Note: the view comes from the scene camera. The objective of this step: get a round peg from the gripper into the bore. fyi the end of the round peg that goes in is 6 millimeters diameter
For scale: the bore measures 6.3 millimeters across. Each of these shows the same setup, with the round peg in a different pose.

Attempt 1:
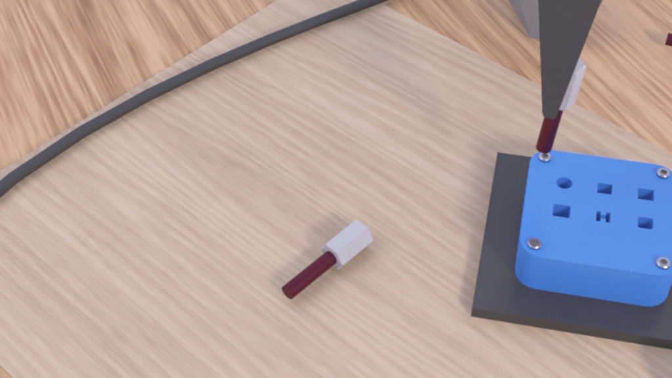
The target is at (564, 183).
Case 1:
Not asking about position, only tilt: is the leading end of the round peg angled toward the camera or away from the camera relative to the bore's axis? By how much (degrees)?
away, 1°

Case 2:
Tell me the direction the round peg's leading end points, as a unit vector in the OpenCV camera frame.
[-0.05, 0.67, 0.74]

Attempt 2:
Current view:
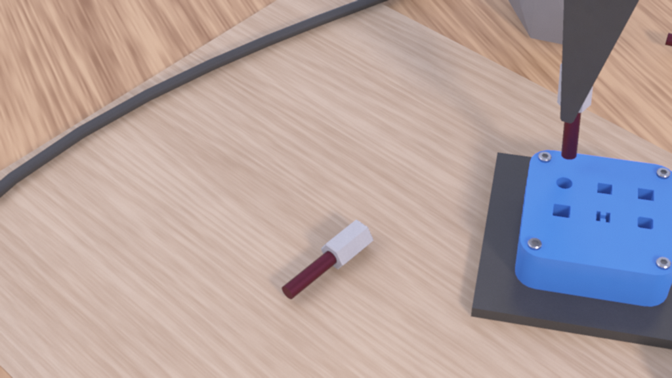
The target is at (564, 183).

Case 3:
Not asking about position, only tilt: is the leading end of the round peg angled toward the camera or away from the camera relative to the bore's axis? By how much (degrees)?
toward, 4°

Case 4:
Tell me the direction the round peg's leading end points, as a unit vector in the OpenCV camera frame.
[0.07, 0.76, 0.65]

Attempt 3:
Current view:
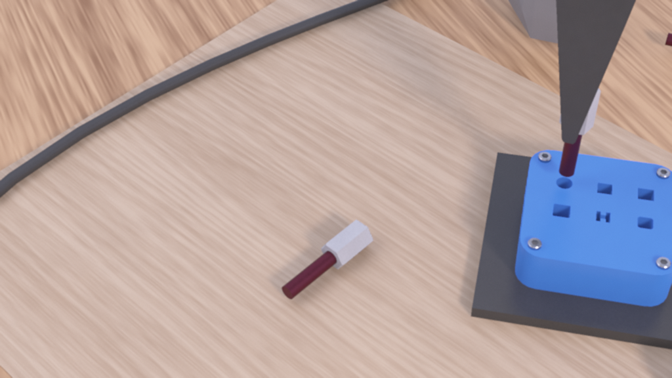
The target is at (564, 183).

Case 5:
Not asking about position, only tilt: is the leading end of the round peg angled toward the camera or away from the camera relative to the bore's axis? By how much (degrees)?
0°

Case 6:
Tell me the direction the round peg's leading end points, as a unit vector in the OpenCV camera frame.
[0.02, 0.70, 0.72]

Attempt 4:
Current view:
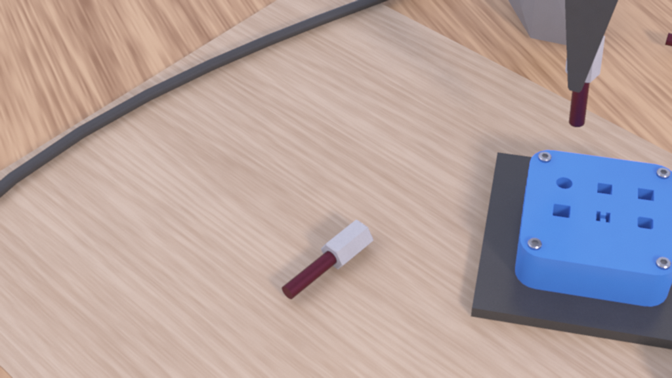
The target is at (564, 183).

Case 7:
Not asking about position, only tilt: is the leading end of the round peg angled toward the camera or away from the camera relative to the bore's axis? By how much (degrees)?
away, 2°

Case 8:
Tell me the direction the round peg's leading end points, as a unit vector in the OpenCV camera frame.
[0.09, 0.68, 0.72]

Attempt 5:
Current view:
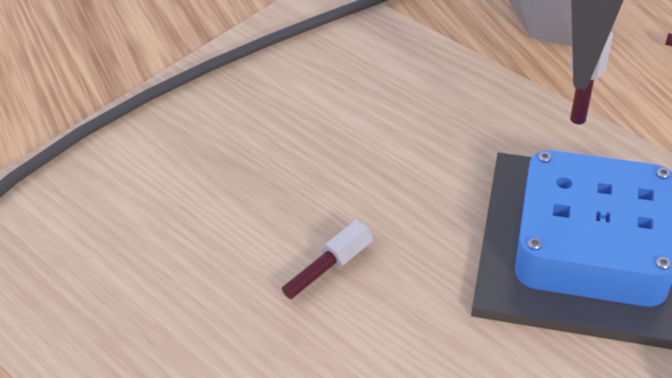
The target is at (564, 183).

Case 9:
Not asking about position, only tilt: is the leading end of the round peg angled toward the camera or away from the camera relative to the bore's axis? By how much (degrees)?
away, 2°

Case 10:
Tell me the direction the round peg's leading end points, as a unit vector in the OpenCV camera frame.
[0.04, 0.67, 0.74]

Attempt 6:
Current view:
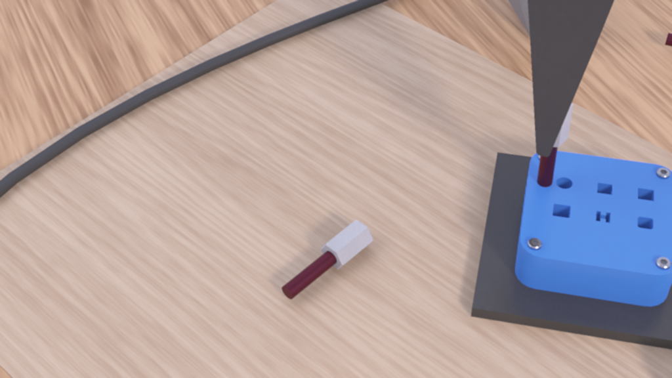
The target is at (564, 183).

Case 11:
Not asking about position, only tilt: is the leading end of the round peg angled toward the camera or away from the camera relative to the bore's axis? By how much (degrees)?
away, 2°

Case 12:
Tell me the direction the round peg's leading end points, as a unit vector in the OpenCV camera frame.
[0.05, 0.68, 0.73]
